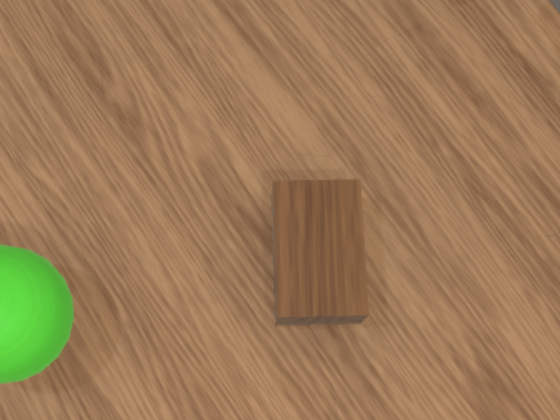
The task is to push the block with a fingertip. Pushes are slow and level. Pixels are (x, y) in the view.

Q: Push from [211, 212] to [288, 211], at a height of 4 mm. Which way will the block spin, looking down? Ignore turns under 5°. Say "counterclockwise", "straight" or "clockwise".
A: clockwise
